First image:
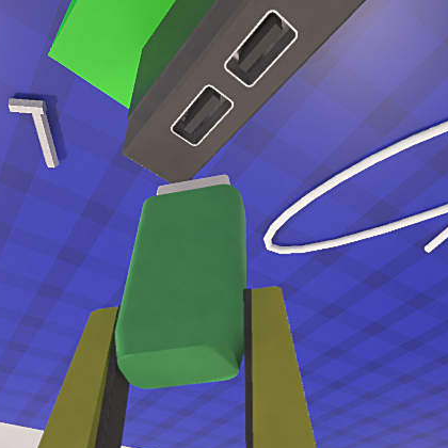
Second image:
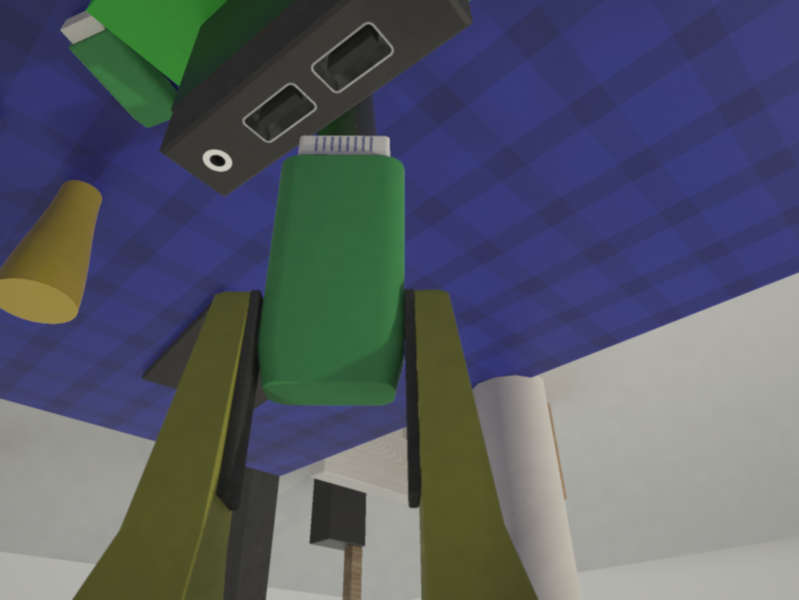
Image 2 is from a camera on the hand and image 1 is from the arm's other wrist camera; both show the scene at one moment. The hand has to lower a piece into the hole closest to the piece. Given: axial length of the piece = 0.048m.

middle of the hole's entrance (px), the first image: x=201, y=117
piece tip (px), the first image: x=196, y=193
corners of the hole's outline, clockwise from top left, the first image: x=208, y=84, x=233, y=104, x=195, y=146, x=170, y=129
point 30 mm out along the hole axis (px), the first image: x=196, y=193
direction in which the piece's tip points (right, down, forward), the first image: [-0.01, -0.74, 0.67]
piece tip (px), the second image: x=346, y=149
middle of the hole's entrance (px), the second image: x=351, y=59
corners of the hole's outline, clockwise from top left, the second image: x=310, y=67, x=369, y=21, x=394, y=50, x=336, y=93
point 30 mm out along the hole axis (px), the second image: x=346, y=150
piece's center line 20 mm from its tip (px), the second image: x=340, y=237
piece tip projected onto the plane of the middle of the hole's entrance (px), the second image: x=351, y=59
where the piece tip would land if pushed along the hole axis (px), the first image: x=201, y=117
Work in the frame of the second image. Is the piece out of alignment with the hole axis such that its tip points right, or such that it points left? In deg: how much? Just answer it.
0 degrees
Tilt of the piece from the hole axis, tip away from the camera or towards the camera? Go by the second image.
towards
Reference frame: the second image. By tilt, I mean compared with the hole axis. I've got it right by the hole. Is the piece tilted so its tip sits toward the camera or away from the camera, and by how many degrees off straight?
Tip toward the camera, 7°
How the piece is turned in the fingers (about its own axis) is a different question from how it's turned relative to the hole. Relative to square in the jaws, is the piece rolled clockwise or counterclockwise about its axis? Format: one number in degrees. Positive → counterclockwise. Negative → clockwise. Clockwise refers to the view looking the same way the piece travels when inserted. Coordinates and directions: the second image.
0
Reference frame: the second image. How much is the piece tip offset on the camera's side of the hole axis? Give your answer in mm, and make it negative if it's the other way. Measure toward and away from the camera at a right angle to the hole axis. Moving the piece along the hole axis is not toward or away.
0
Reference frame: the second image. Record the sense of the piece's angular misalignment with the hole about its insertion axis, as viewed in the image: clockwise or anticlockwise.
clockwise
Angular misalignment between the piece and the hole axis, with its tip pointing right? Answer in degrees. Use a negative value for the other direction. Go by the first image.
1
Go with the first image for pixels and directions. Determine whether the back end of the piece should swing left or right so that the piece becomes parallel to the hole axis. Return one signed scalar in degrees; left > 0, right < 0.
-1
